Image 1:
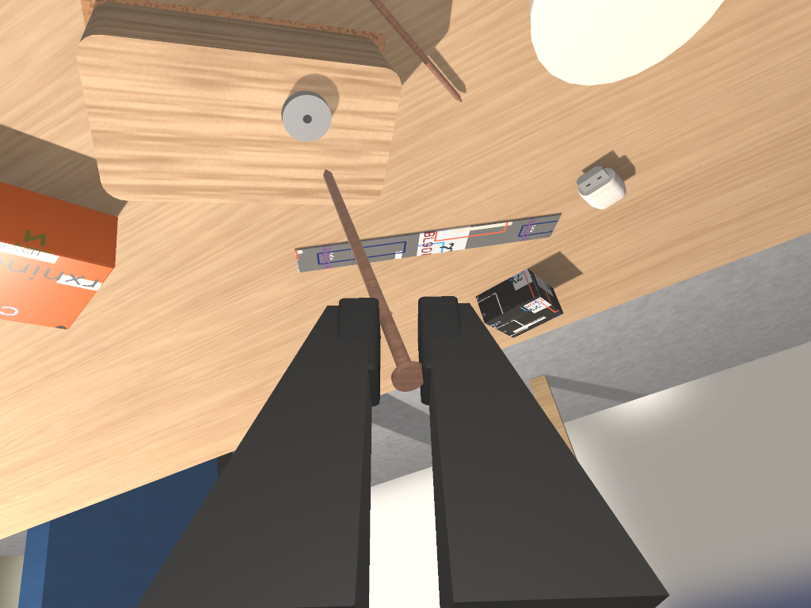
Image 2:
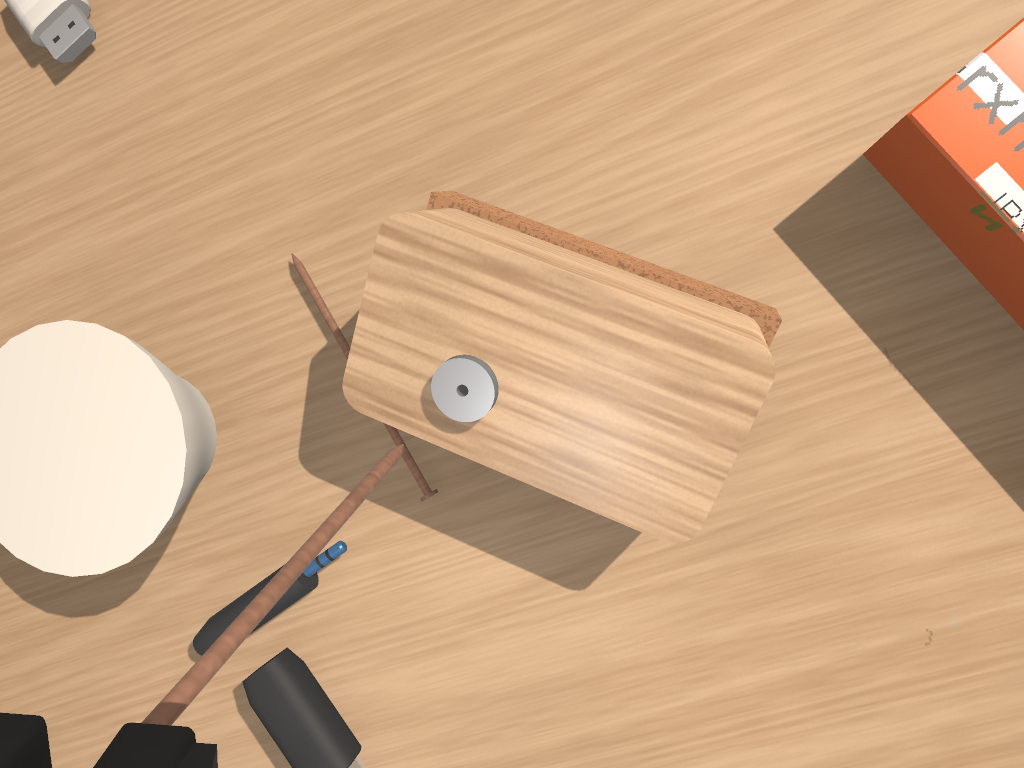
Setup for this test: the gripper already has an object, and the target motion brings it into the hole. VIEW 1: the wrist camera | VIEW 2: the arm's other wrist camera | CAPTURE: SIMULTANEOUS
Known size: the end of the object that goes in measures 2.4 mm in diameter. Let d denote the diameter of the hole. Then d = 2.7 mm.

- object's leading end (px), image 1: (325, 169)
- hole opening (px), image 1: (307, 119)
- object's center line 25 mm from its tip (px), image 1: (343, 214)
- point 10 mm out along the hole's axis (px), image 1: (312, 134)
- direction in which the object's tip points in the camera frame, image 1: [-0.28, -0.59, 0.76]
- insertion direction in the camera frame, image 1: [-0.29, -0.67, 0.68]
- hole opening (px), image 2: (462, 390)
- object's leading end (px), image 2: (402, 445)
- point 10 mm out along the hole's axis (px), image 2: (446, 404)
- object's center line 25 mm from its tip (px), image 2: (329, 527)
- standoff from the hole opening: 31 mm
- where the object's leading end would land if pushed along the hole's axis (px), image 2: (462, 392)
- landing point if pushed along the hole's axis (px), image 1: (306, 117)

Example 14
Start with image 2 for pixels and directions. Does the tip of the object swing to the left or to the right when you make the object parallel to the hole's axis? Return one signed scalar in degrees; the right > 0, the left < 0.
-0.4

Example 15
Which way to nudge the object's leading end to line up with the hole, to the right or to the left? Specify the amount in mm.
0 mm

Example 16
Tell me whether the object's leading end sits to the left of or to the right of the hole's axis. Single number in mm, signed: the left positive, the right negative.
0

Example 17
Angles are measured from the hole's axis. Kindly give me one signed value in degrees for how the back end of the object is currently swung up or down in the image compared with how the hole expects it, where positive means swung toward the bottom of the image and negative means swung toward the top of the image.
+6.5°

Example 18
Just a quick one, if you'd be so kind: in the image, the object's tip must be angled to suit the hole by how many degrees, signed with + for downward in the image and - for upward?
+6.5°
